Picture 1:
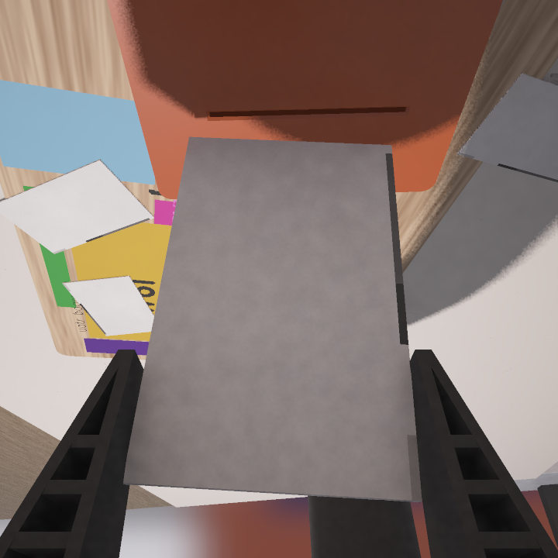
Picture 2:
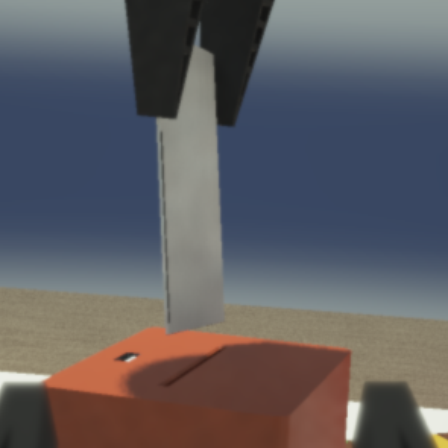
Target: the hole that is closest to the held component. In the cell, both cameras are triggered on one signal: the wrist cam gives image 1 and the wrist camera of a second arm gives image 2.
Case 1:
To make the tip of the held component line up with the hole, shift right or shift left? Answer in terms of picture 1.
right
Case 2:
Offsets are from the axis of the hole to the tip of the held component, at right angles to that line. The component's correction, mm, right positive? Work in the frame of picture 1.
6.0 mm
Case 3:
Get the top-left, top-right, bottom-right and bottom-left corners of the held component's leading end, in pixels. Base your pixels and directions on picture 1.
[194, 136], [386, 144], [385, 146], [194, 138]
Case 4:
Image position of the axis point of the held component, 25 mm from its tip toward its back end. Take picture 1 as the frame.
[285, 217]
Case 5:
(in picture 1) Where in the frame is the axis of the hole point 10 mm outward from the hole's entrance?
[311, 136]
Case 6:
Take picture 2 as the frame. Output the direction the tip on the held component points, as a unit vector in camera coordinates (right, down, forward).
[0.04, 1.00, -0.04]
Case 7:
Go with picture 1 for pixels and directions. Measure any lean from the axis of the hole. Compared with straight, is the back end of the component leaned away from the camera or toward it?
Away from the camera
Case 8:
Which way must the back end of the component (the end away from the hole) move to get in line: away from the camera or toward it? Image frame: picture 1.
Toward it
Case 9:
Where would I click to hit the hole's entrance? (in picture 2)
[195, 364]
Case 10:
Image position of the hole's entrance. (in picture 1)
[308, 113]
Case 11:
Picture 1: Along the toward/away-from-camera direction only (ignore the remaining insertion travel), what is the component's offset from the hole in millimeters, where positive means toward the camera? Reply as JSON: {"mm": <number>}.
{"mm": -0.8}
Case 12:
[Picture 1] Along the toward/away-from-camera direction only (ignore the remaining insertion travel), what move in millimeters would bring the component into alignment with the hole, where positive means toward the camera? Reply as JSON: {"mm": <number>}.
{"mm": 0.8}
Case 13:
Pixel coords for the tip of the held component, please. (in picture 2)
[197, 327]
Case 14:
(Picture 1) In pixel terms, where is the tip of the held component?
[289, 141]
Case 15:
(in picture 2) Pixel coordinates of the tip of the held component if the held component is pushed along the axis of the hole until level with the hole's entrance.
[195, 360]
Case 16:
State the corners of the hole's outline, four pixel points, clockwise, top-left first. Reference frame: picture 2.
[161, 384], [218, 347], [223, 348], [167, 385]
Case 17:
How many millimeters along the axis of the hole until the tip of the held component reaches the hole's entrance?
9.8 mm
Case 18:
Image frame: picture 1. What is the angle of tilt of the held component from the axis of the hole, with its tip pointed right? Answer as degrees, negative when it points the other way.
+7
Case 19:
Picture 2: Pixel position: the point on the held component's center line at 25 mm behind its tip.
[193, 243]
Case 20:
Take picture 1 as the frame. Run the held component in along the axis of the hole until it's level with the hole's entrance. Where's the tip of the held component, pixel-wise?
[287, 119]
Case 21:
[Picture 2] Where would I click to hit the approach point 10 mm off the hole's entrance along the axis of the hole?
[196, 331]
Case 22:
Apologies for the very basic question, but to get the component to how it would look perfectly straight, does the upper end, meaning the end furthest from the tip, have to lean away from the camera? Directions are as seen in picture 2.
No
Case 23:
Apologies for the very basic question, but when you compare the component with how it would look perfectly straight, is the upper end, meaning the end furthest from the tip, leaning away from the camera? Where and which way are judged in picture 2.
Yes
